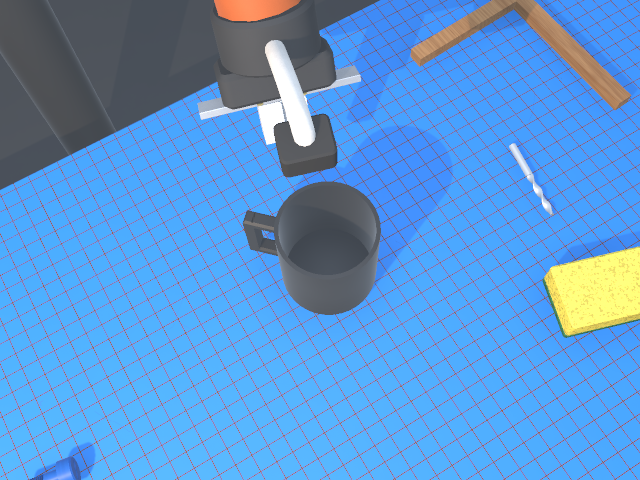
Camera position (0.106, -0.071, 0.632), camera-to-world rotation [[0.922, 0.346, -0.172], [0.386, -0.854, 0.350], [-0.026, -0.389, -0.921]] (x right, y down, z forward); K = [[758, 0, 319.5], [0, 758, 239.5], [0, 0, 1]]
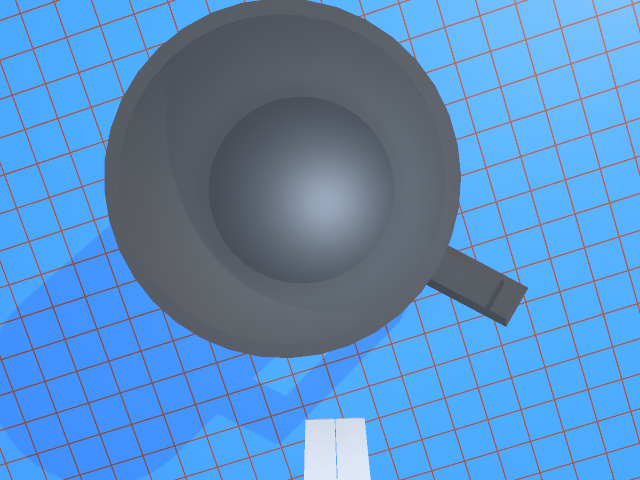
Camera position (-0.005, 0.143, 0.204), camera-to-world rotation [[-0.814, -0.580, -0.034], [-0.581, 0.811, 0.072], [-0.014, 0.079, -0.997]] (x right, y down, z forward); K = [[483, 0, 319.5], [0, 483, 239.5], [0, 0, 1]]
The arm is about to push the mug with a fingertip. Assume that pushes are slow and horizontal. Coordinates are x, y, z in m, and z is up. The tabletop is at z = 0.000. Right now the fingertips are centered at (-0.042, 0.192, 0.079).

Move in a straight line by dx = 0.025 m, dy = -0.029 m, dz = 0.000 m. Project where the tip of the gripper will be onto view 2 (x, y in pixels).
(323, 292)

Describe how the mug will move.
It slides along with almost no turn.

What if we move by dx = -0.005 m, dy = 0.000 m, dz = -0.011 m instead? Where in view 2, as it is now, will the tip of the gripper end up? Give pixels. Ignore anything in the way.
(347, 423)

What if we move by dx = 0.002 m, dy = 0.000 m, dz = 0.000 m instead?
(328, 427)
